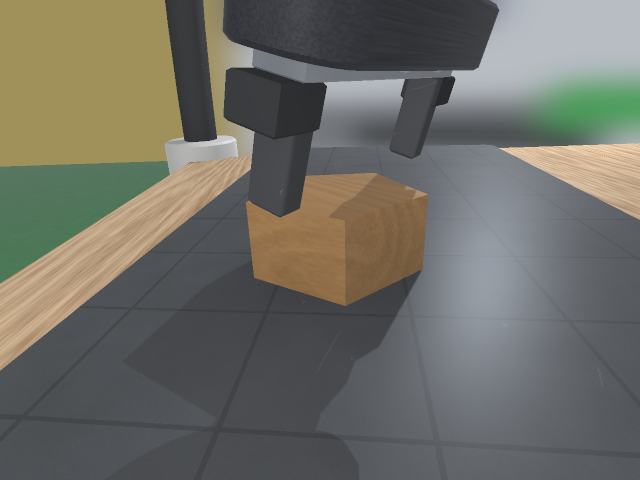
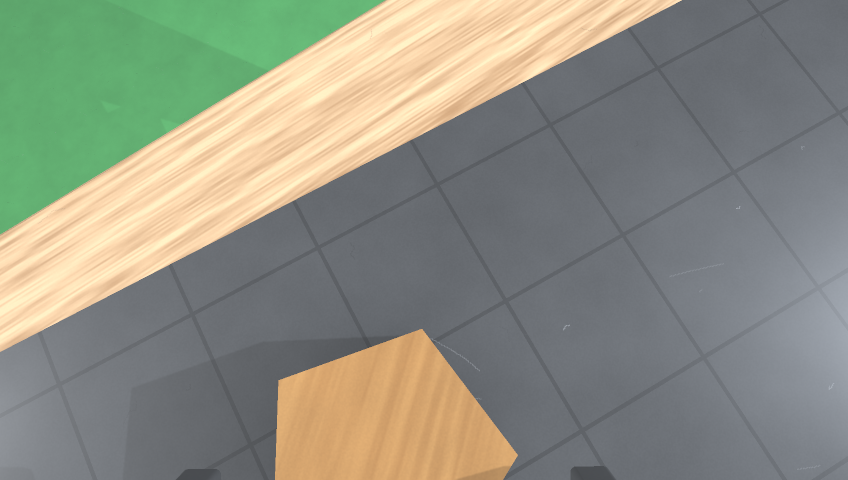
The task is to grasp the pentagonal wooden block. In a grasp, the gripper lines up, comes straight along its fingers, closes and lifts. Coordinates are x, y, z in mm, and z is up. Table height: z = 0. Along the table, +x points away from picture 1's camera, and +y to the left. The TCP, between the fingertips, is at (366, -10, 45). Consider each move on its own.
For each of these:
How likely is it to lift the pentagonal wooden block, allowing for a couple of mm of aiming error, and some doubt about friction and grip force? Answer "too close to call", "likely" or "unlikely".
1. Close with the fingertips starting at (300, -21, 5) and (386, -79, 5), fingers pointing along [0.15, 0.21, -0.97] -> unlikely
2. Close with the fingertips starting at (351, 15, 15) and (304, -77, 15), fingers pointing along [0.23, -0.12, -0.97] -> unlikely
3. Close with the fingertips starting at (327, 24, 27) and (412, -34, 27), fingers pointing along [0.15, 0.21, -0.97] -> likely
